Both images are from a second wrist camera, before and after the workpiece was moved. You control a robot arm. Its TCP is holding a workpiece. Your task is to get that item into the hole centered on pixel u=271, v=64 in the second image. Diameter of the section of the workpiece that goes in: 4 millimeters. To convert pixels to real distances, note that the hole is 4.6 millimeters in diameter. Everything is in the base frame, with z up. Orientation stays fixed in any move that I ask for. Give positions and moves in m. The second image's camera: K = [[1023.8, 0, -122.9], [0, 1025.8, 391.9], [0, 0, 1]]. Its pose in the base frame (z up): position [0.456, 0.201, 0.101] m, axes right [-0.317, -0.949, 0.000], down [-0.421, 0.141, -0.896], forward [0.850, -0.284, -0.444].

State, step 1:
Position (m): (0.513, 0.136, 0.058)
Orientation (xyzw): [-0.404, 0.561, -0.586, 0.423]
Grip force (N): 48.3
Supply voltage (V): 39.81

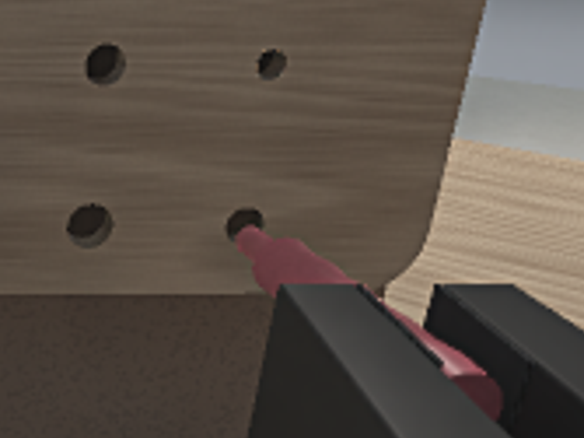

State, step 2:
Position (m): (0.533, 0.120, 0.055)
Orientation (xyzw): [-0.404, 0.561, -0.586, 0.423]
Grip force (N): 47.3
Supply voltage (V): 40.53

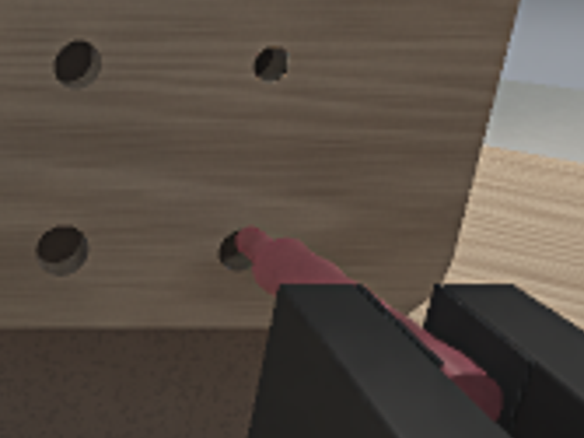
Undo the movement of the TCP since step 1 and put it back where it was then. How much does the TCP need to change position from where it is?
(-0.020, 0.016, 0.003)

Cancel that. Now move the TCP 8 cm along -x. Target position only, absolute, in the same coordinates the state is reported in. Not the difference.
(0.453, 0.120, 0.055)

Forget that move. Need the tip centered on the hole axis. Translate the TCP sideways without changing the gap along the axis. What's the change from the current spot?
(0.000, 0.000, 0.024)
